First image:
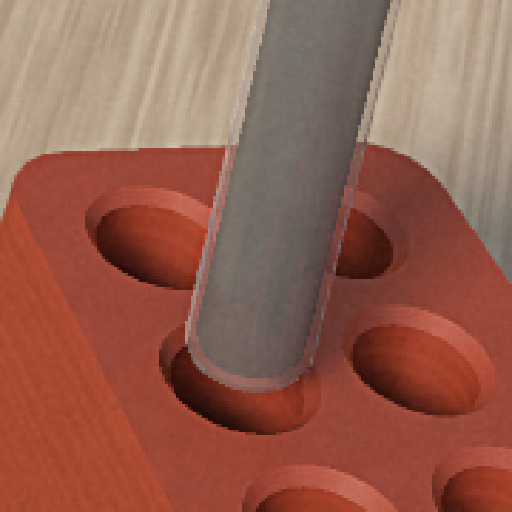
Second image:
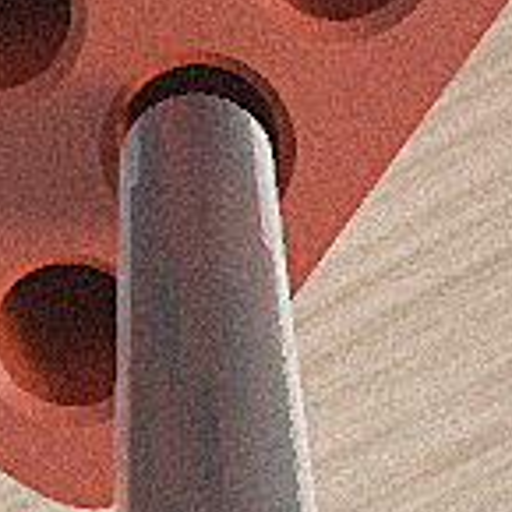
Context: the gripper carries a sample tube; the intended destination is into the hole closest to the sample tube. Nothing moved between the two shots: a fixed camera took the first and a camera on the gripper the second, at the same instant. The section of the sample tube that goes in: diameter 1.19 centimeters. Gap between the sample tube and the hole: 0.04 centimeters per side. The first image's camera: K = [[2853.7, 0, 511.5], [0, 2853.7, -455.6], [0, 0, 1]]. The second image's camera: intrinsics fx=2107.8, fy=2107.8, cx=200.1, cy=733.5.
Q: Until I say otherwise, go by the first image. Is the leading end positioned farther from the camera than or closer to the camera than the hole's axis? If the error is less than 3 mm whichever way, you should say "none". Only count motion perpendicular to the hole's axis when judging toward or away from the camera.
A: none
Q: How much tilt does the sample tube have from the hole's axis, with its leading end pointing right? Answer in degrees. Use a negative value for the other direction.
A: 6
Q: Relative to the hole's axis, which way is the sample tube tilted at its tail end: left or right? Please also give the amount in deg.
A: left, 6°
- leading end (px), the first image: [247, 353]
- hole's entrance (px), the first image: [240, 374]
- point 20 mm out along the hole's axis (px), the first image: [307, 198]
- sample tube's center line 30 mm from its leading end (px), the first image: [313, 72]
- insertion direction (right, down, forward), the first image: [-0.33, 0.88, 0.35]
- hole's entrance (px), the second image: [197, 151]
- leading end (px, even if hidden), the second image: [195, 163]
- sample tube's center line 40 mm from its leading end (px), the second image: [210, 431]
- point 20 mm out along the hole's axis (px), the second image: [192, 242]
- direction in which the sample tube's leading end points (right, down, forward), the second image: [-0.02, -0.63, 0.78]
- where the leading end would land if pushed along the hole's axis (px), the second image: [196, 153]
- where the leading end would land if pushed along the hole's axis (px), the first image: [239, 373]
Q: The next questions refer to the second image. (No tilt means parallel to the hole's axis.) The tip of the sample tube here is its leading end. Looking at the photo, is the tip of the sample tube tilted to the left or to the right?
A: To the left.
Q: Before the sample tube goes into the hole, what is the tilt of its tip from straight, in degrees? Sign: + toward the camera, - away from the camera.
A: +5°
